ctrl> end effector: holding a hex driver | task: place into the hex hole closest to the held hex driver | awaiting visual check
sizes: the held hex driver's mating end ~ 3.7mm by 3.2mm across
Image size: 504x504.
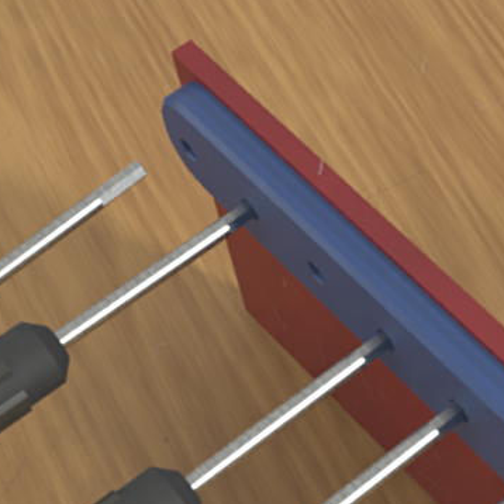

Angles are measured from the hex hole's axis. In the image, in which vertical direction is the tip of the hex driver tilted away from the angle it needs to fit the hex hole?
Up
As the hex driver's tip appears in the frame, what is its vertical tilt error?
Tip tilted up
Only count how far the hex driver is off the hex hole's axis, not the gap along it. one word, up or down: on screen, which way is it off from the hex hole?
up
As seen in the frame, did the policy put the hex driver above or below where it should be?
Above
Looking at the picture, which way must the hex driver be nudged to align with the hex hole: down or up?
Down
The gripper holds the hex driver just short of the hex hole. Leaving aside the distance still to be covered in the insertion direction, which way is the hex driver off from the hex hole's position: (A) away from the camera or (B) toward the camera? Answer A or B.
B
